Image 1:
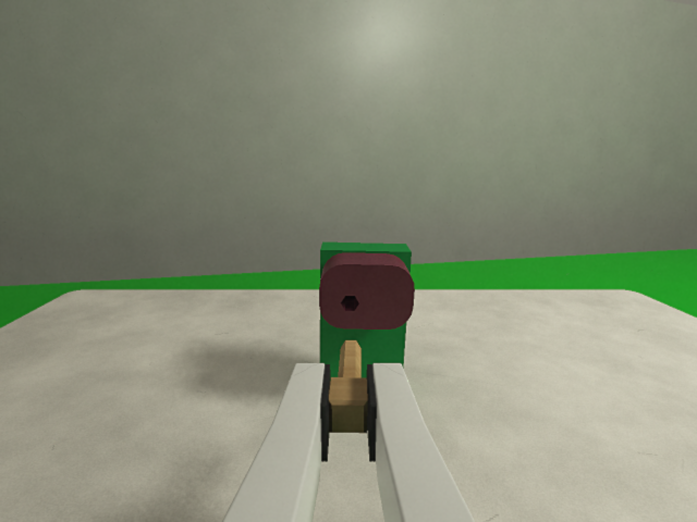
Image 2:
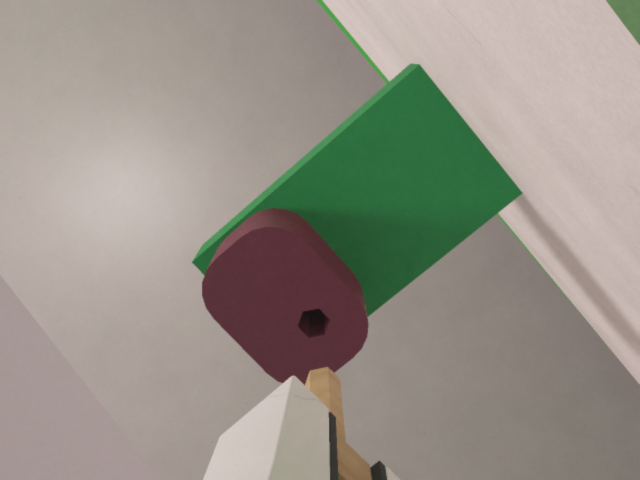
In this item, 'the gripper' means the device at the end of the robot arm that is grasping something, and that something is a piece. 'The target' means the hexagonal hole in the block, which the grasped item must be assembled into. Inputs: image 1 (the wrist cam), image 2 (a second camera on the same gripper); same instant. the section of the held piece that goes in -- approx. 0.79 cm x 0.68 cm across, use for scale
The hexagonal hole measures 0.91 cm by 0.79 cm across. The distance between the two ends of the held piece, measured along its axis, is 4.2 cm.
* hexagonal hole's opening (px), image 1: [349, 303]
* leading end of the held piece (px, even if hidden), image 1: [350, 347]
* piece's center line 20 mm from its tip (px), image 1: [349, 376]
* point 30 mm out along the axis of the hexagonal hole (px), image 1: [350, 330]
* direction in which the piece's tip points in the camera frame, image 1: [0.03, -0.26, 0.96]
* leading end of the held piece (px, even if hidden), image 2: [322, 381]
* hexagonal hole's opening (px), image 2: [313, 323]
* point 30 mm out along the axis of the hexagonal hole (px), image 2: [312, 373]
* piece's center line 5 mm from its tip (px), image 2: [322, 393]
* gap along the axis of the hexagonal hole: 38.3 mm
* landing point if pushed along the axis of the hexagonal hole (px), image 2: [321, 315]
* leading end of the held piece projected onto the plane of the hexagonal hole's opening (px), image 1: [350, 309]
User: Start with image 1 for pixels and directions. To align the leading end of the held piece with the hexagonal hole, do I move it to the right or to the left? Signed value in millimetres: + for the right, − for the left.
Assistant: -0.2
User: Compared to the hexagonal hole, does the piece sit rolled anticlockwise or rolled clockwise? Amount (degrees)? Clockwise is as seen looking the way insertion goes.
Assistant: 1 deg anticlockwise
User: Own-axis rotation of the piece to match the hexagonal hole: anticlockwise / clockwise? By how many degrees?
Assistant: 1 deg clockwise
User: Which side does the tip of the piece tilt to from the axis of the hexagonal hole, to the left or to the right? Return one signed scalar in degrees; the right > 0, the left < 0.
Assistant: 1
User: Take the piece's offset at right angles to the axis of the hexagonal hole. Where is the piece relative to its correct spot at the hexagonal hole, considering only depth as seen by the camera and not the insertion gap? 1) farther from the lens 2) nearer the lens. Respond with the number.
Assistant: 1
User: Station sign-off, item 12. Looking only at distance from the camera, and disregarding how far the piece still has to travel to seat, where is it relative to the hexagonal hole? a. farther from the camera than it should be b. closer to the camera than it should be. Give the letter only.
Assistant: a
